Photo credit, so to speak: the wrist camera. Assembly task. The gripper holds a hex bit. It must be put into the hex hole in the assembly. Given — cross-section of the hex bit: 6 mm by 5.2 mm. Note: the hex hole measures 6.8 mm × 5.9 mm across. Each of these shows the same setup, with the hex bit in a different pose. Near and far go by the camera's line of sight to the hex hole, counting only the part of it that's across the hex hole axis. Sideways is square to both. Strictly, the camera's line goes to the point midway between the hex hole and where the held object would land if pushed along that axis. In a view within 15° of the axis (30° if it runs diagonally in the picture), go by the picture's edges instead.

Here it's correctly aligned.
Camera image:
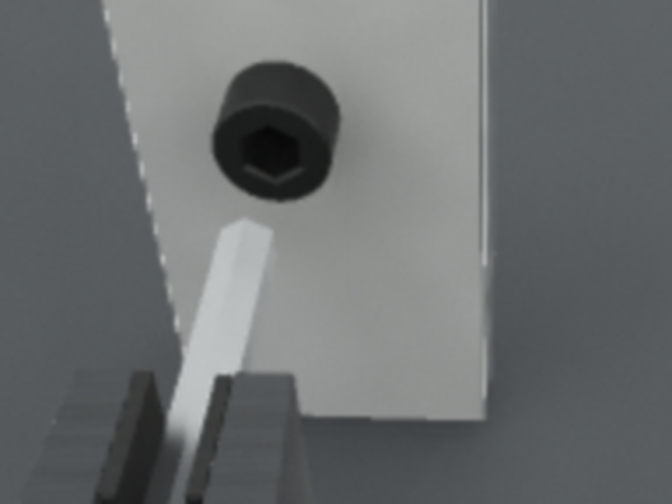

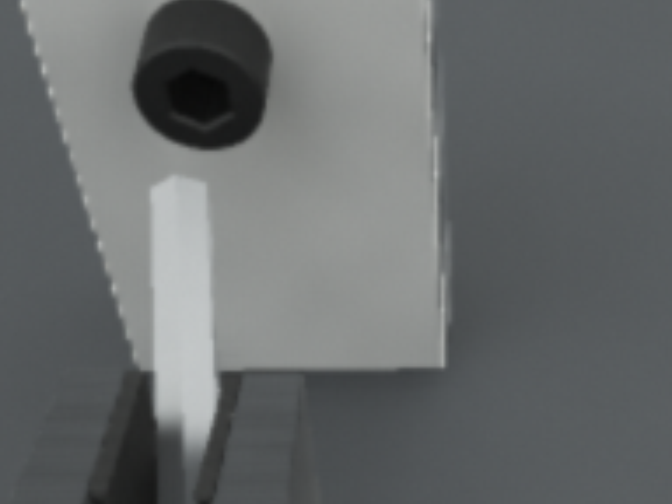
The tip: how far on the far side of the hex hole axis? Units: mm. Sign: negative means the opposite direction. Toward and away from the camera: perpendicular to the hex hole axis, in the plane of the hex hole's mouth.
3.3
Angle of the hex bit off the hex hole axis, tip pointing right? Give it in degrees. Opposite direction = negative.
-10
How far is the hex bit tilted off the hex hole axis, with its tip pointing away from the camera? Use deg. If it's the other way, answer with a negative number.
-8
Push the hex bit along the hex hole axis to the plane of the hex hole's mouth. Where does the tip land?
(194, 126)

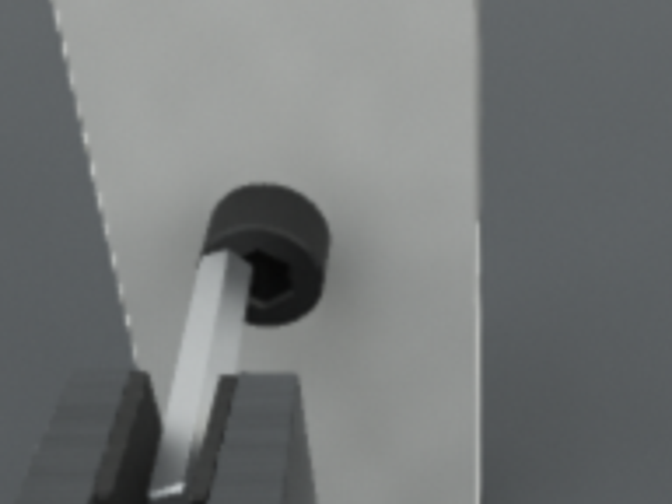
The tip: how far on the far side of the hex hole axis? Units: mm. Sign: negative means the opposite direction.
-0.1
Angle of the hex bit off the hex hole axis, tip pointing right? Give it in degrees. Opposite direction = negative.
-1
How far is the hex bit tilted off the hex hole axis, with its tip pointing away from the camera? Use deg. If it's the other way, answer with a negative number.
5
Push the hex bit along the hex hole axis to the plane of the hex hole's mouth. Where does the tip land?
(226, 270)

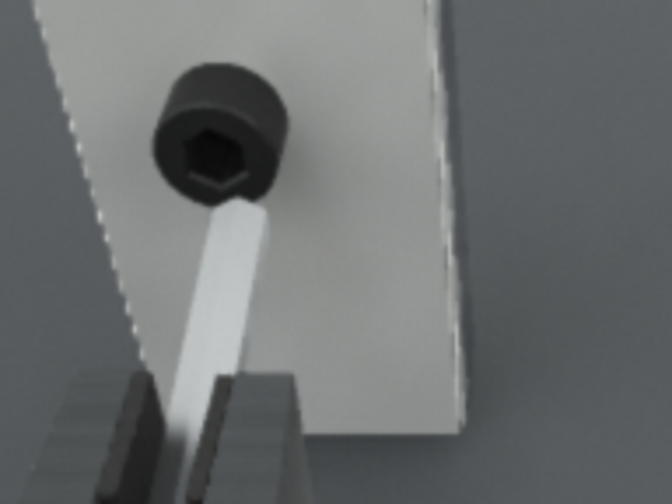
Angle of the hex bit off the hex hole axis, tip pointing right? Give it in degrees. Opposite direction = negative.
-3
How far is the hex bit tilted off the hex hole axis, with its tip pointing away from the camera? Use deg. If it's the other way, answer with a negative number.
-7
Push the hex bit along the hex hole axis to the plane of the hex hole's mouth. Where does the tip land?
(258, 162)

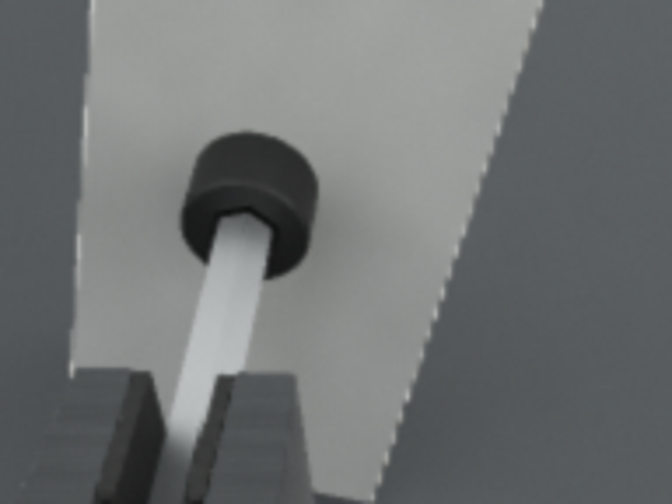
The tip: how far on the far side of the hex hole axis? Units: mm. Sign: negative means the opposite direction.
-0.3
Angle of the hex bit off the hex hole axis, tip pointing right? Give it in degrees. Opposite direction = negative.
0
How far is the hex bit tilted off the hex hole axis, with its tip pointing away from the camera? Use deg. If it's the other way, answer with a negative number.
0
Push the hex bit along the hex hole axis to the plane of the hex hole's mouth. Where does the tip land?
(245, 232)
